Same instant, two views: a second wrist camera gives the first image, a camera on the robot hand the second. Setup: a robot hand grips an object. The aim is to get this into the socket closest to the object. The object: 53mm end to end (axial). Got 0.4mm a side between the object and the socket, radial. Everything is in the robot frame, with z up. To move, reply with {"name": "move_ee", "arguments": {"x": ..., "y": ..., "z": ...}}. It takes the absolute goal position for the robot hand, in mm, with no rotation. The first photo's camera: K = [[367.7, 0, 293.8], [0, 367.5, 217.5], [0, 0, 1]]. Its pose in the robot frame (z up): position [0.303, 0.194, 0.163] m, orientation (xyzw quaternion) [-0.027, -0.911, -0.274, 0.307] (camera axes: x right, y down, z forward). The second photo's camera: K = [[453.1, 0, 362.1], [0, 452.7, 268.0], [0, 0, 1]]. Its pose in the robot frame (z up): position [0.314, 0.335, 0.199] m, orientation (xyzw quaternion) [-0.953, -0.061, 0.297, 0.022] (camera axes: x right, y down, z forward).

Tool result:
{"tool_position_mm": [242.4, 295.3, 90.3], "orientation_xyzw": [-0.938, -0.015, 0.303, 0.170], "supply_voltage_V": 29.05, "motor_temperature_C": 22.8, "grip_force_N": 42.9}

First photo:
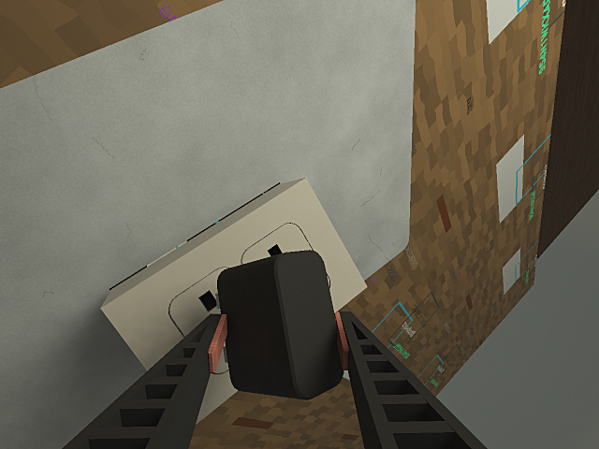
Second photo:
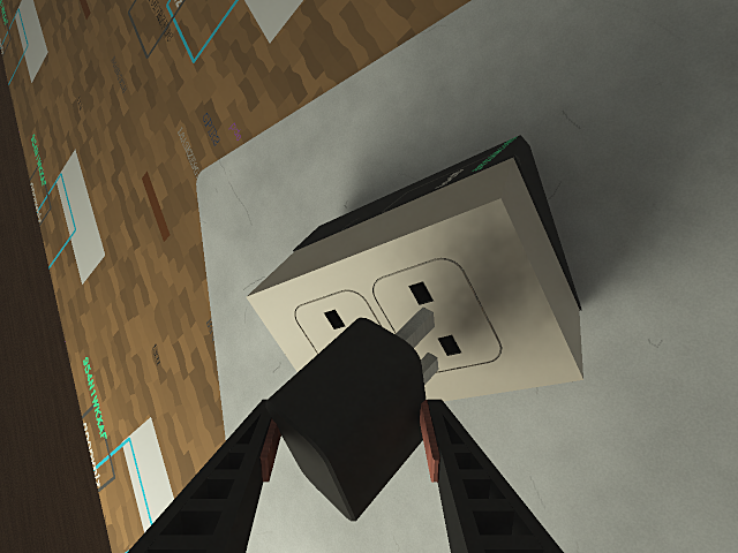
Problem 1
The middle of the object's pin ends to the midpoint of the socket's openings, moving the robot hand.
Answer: {"name": "move_ee", "arguments": {"x": 239.2, "y": 300.8, "z": 82.6}}
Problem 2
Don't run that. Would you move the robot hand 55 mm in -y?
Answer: {"name": "move_ee", "arguments": {"x": 242.4, "y": 240.3, "z": 90.3}}
